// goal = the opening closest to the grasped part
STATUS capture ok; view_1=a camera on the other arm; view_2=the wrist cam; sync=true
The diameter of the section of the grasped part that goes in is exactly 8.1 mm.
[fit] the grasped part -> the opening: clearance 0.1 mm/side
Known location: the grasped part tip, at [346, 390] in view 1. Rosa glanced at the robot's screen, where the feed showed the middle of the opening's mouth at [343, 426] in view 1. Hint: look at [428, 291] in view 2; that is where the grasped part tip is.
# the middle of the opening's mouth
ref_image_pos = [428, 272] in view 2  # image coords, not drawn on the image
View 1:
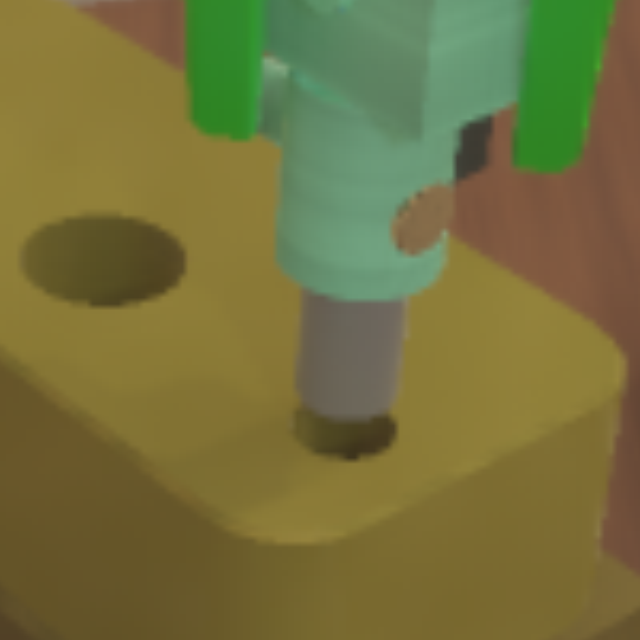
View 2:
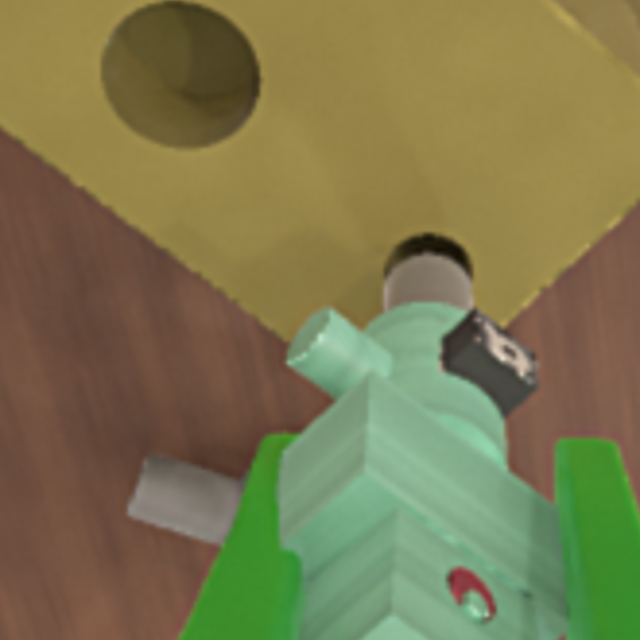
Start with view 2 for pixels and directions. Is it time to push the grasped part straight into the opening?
Yes. It's lined up and straight, so guide it straight in.
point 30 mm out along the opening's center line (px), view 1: [372, 91]
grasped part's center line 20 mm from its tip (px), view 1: [366, 168]
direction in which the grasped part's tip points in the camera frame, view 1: [-0.02, 0.85, 0.53]
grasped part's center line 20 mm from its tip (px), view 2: [425, 416]
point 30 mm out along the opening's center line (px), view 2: [424, 465]
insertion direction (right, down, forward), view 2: [0.03, -0.46, 0.89]
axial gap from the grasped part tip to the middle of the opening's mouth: 3.5 mm
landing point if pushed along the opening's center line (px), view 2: [428, 272]
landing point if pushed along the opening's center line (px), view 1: [342, 426]
